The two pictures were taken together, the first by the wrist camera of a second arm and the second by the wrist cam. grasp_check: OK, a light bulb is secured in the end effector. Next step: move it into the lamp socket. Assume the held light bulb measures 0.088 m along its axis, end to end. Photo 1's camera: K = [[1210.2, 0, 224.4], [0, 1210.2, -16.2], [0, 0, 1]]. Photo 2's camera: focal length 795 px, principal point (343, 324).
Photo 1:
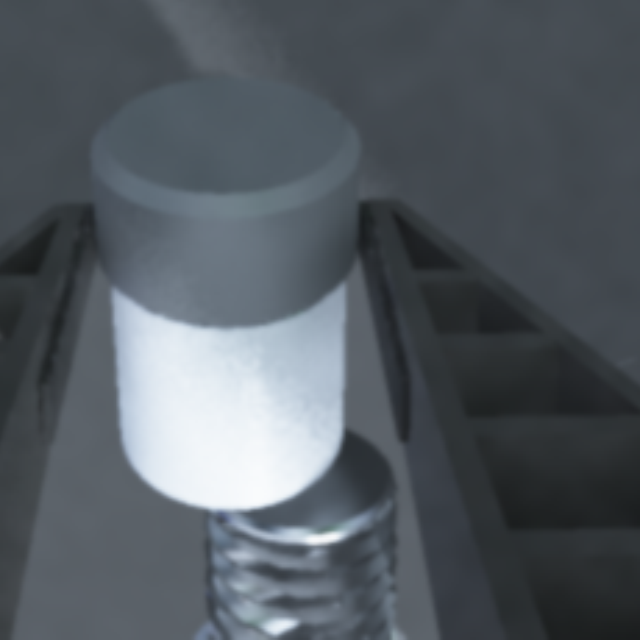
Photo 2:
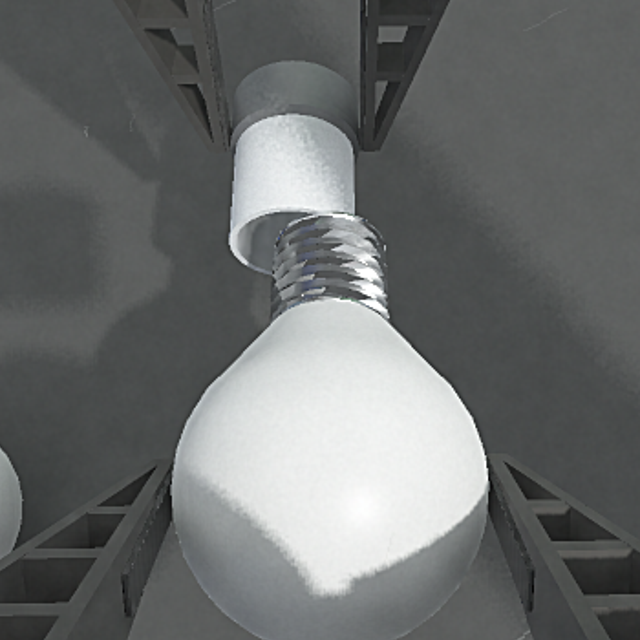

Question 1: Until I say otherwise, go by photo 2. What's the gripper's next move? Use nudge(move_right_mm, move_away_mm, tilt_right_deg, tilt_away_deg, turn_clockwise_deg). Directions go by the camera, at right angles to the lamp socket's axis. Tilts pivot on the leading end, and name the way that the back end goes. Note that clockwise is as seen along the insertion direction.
nudge(-8.6, 4.9, 0, 9, 0)
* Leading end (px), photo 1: (299, 470)
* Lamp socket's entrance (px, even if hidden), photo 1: (232, 423)
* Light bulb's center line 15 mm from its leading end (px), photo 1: (300, 568)
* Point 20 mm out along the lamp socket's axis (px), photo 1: (234, 535)
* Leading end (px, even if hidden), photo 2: (329, 248)
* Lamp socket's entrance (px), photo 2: (292, 244)
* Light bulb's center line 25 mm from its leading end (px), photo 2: (330, 335)
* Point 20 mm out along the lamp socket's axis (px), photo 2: (290, 319)
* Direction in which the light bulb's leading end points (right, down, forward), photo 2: [-0.01, -0.79, 0.61]
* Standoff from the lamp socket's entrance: 4.1 mm
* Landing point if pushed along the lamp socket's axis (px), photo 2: (329, 233)
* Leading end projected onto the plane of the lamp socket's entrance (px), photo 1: (299, 446)

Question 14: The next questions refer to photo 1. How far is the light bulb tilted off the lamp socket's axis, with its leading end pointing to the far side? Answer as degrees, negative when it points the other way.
9
